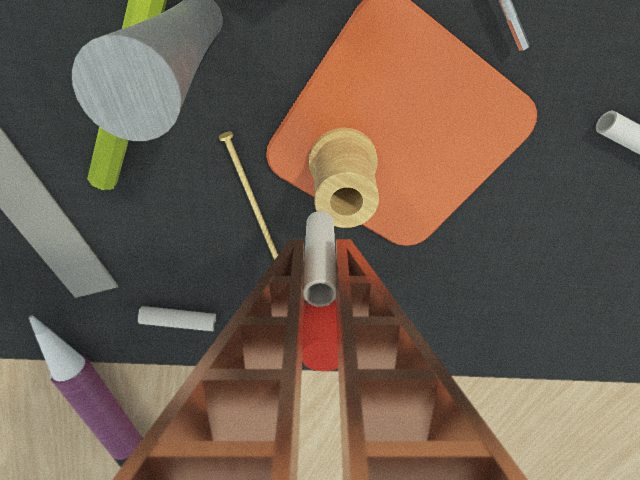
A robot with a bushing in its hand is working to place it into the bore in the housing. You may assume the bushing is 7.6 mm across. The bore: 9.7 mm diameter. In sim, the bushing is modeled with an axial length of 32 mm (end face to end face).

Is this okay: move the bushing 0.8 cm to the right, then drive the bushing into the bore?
No. Tilt the bushing's tail end 4° further from the camera, pivoting on its tip. Then make that move, and slide it straight in.
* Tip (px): [320, 223]
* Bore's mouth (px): [346, 201]
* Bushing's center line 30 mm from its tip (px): [320, 289]
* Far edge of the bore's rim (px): [347, 215]
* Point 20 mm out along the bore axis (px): [350, 241]
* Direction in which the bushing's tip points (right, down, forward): [0.00, -0.54, 0.84]
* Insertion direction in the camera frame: [0.00, -0.60, 0.80]
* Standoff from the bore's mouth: 1.0 cm
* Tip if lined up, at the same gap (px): [348, 220]
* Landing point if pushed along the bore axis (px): [320, 204]
